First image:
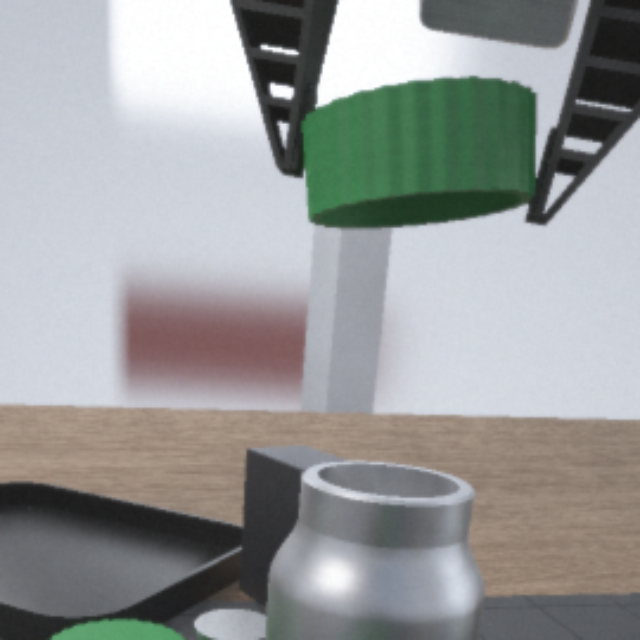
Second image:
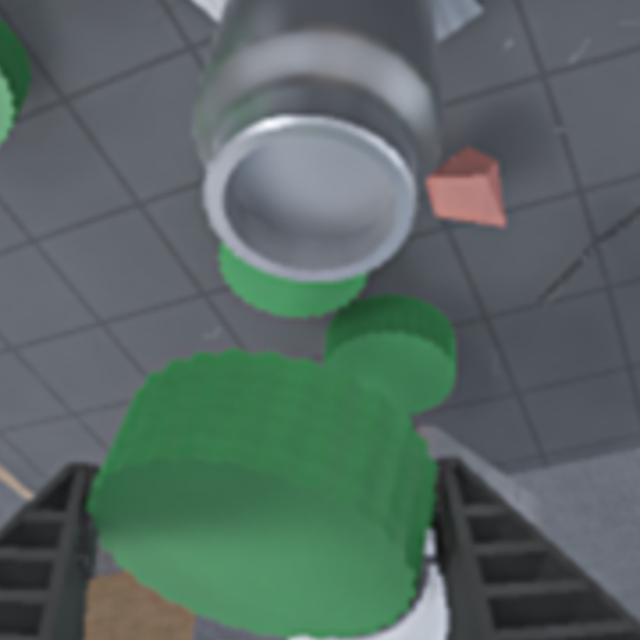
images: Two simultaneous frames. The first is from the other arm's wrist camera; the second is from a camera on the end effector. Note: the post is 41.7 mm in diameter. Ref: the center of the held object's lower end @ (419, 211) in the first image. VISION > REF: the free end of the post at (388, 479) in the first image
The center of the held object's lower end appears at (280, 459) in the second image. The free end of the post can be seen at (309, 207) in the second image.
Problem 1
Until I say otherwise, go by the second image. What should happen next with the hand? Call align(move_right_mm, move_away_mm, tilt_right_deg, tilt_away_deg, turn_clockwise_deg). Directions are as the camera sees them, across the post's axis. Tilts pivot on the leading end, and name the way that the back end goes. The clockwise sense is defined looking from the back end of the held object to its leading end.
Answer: align(0.0, 0.2, 9, 0, 0)
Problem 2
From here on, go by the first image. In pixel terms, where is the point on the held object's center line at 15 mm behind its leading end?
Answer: (417, 132)
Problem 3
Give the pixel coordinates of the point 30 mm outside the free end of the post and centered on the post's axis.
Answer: (403, 350)
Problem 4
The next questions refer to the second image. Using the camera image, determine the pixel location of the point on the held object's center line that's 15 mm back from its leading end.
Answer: (253, 542)
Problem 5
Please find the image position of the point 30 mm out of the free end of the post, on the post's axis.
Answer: (296, 320)
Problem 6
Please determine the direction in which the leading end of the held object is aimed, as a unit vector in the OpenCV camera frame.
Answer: [0.27, -0.70, 0.66]
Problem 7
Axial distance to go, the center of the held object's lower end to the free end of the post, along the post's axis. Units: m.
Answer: 0.0588 m
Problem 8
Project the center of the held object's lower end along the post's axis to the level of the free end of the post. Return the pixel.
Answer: (309, 207)
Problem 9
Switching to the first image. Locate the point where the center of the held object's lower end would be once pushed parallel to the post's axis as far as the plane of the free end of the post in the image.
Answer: (388, 479)
